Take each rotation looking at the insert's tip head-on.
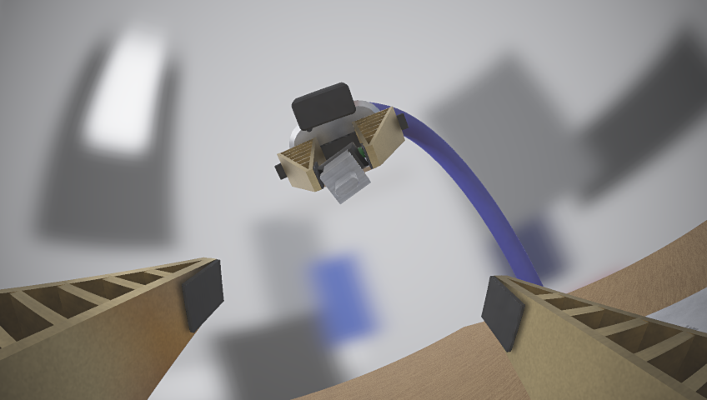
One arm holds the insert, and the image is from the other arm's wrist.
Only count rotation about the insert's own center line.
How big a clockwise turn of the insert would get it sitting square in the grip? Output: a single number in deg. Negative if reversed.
14
